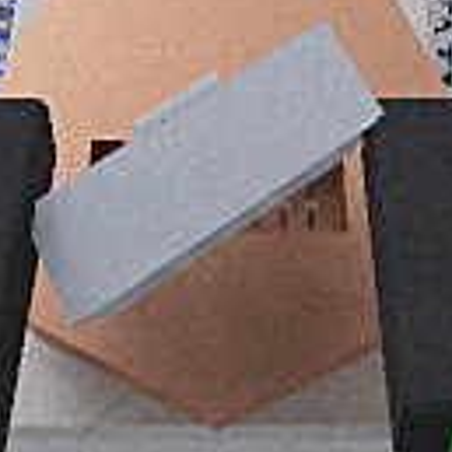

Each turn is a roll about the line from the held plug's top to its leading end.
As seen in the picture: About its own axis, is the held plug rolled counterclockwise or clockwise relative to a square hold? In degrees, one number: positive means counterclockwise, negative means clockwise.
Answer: 31.0
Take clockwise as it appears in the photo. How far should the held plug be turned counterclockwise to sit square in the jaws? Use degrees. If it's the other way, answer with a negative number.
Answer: -31.0
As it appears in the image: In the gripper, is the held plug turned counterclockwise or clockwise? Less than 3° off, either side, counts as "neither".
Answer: counterclockwise
